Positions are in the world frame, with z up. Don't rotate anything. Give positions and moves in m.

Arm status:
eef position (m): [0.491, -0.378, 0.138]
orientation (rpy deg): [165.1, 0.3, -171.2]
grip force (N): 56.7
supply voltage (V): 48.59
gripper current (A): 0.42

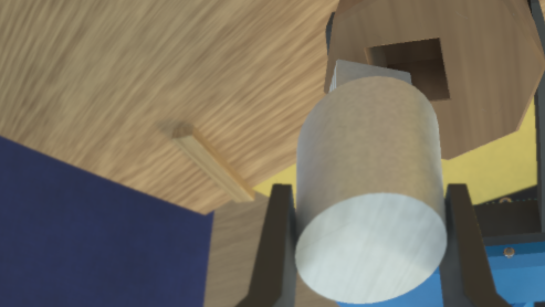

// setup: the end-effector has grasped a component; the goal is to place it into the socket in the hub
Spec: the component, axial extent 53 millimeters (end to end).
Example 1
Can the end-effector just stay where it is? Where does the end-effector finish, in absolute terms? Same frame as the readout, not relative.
[0.491, -0.378, 0.138]
